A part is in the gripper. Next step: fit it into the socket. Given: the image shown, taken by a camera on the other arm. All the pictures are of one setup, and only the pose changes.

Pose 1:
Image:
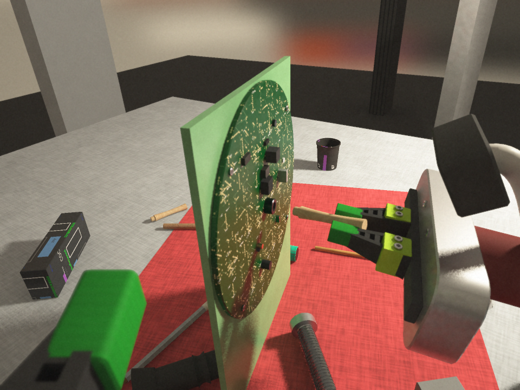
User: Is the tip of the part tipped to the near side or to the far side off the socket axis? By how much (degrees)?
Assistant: far side, 19°
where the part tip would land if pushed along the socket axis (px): (275, 208)
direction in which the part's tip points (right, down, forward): [-0.80, -0.16, 0.58]

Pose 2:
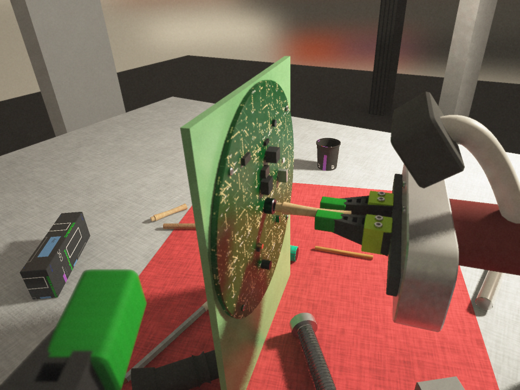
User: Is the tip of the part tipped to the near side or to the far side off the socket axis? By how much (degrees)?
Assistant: 0°
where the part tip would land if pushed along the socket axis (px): (274, 206)
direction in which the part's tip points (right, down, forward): [-0.95, -0.13, 0.29]

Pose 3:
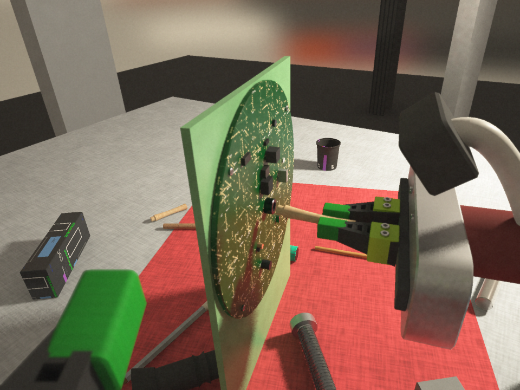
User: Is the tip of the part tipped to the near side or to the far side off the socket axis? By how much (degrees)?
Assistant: 0°
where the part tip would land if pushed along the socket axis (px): (269, 208)
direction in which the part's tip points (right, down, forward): [-0.94, -0.21, 0.29]

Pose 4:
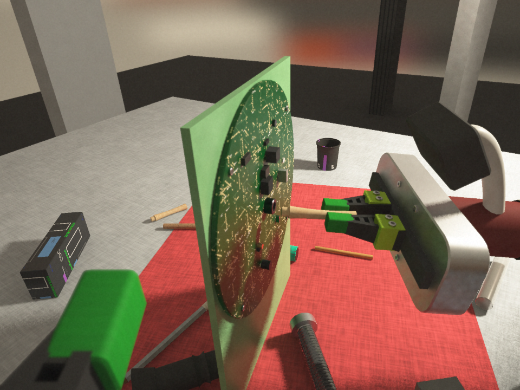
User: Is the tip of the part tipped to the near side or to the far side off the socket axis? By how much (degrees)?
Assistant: near side, 20°
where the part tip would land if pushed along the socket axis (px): (271, 210)
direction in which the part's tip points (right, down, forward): [-1.00, -0.08, -0.05]

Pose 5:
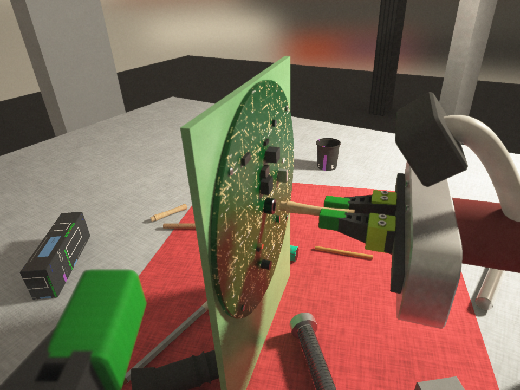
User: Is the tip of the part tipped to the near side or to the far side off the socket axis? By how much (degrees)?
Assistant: 0°
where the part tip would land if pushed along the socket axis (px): (275, 205)
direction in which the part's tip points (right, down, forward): [-0.95, -0.13, 0.29]
